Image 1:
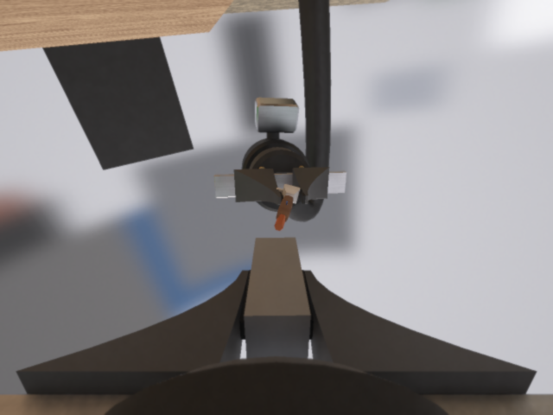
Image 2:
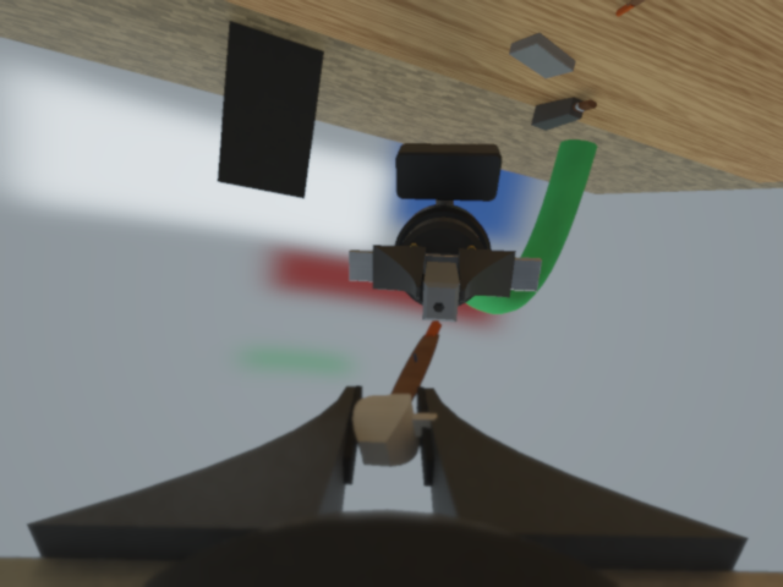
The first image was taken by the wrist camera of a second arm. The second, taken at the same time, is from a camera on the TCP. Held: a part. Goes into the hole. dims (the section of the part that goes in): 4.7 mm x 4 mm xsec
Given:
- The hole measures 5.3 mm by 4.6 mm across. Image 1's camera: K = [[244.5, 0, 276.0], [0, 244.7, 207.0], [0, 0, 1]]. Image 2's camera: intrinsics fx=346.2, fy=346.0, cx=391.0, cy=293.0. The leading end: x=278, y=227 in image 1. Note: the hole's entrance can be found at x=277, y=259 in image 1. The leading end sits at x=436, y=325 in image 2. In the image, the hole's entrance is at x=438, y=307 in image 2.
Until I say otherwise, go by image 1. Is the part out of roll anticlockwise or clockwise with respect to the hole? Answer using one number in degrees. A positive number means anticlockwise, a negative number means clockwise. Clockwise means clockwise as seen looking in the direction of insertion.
13
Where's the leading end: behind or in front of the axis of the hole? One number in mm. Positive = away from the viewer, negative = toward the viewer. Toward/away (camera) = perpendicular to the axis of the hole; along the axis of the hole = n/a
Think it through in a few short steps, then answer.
Image 1: leading end at x=278, y=227, hole at x=277, y=259
Image 2: leading end at x=436, y=325, hole at x=438, y=307
Let g be the gap along the axis, d the offset away from image 1's camera, and s the offset to the right in image 1
s ≈ 1.2 mm
In image 1 it looks 15.9 mm out along the axis: 0.52 g - 0.85 d + 0.01 s = 15.9
In image 2 it looks 6.6 mm out along the axis: 0.35 g + 0.93 d - 0.09 s = 6.6
Solving: g = 26.2 mm, d = -2.7 mm
So: -2.7
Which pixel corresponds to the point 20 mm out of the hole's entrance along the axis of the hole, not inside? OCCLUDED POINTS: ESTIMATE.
x=276, y=237
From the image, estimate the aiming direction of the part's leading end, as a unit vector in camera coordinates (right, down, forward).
[-0.15, 0.34, -0.93]
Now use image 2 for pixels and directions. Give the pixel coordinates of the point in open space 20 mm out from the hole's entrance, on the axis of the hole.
x=438, y=325
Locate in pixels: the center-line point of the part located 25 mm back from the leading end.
x=421, y=356
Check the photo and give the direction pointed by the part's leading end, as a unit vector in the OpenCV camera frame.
[0.29, -0.28, 0.91]
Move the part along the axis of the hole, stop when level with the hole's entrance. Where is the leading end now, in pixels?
x=436, y=301
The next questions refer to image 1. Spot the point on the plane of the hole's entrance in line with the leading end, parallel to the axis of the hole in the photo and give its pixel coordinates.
x=280, y=253
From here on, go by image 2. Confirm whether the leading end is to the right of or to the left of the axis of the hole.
Left
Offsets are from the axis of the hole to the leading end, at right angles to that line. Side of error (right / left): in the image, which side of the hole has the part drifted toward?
Left
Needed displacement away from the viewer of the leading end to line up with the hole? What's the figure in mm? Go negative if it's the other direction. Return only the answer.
2.6
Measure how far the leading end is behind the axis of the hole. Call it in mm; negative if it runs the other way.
-2.6
